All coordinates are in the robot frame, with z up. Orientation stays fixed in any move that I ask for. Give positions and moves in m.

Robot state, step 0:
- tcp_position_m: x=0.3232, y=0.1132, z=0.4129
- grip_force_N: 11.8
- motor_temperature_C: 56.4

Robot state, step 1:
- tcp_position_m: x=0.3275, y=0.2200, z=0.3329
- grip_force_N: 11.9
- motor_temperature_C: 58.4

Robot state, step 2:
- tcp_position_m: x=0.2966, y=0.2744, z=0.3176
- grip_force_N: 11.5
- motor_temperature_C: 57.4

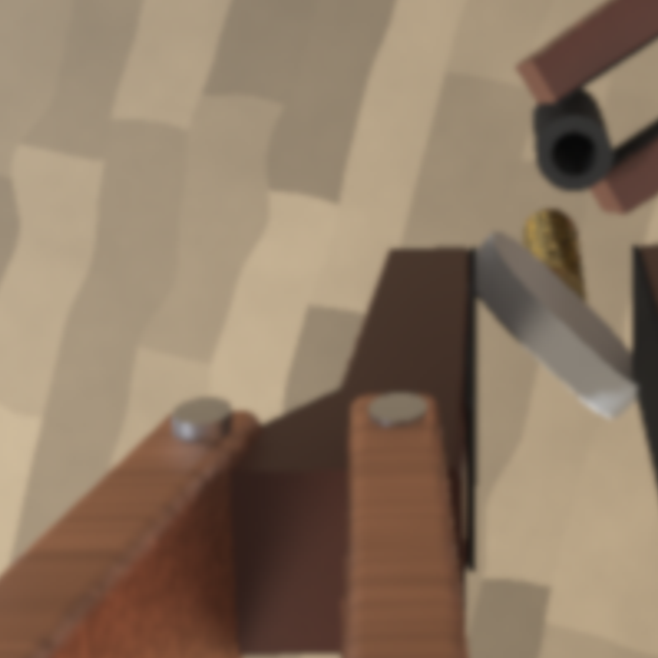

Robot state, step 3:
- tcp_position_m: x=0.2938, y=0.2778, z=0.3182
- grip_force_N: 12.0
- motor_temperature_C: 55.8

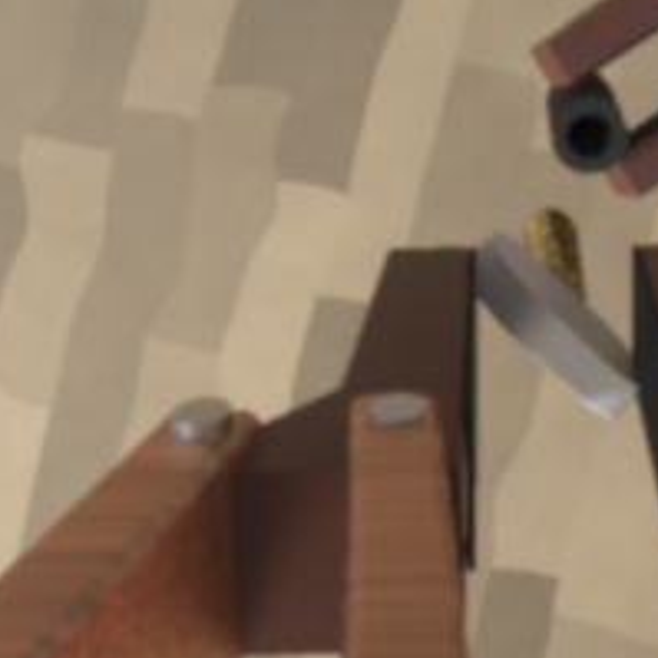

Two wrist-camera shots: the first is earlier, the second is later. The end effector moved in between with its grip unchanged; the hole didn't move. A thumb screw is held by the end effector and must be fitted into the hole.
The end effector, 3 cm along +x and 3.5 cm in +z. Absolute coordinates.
x=0.3238, y=0.2778, z=0.3532

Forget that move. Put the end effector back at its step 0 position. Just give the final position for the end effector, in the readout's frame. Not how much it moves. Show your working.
Now at x=0.2938, y=0.2778, z=0.3182
Move by x=0.0294, y=-0.1646, z=0.0947
x: 0.2938 + 0.0294 = 0.3232
y: 0.2778 - 0.1646 = 0.1132
z: 0.3182 + 0.0947 = 0.4129
=> x=0.3232, y=0.1132, z=0.4129
